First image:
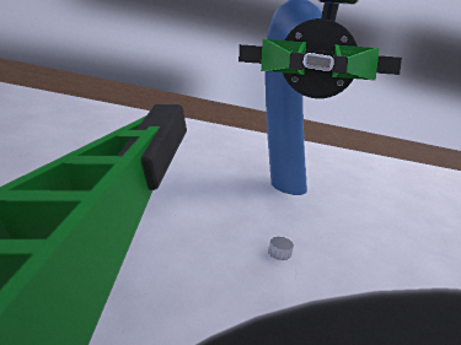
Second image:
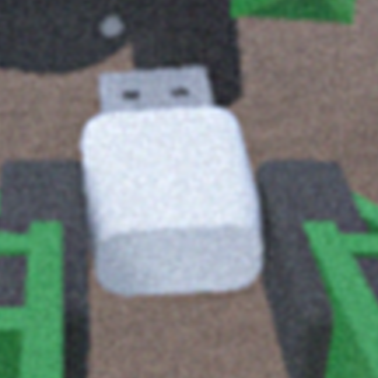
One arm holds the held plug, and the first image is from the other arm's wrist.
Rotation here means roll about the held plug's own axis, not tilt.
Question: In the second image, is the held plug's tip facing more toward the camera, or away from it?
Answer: Away
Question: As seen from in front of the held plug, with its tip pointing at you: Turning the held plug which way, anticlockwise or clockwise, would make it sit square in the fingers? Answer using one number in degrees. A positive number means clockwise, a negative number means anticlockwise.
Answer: -4.1
